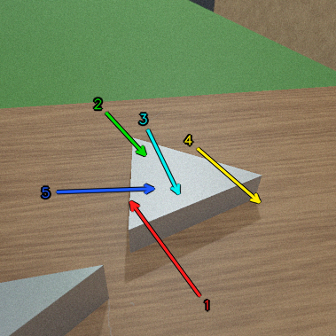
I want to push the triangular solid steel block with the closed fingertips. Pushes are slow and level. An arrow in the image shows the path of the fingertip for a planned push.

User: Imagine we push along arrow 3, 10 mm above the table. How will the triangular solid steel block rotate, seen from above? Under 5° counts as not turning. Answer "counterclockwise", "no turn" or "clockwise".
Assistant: counterclockwise
